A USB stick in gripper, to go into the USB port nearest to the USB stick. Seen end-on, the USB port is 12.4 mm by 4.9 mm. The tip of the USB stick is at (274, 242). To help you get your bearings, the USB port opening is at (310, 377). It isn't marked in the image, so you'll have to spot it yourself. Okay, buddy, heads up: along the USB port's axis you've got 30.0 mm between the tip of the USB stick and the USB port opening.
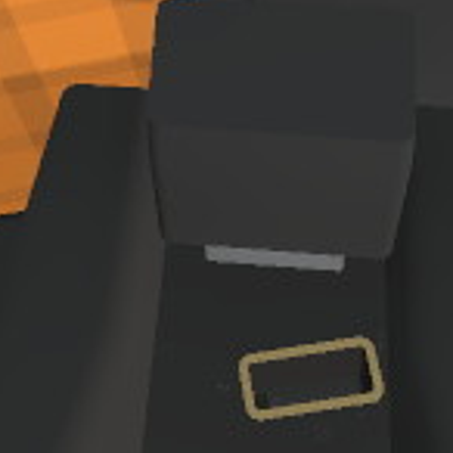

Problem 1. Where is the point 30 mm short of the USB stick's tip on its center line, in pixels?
(280, 102)
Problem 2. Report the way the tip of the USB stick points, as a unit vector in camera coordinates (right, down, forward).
[0.09, 0.55, 0.83]
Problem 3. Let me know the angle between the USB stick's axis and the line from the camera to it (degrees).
19 degrees
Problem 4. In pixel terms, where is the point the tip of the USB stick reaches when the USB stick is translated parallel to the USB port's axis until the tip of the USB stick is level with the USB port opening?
(280, 348)
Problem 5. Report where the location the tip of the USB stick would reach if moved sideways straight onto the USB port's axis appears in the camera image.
(310, 275)
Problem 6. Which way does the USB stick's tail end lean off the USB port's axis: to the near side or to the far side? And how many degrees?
Near side, 2 degrees
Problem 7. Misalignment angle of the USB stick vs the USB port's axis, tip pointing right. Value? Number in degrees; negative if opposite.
-2
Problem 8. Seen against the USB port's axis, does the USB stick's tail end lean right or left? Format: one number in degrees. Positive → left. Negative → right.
-2
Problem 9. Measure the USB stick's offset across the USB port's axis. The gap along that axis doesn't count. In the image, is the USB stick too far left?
Yes
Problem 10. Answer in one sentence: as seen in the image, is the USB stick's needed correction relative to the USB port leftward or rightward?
Its needed correction is rightward.
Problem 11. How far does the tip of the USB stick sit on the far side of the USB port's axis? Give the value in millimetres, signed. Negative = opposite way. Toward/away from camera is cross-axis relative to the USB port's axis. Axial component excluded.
3.0
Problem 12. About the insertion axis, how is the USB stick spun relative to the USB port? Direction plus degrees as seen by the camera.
CW 13°
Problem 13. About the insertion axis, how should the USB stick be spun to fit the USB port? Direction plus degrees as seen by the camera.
CCW 13°
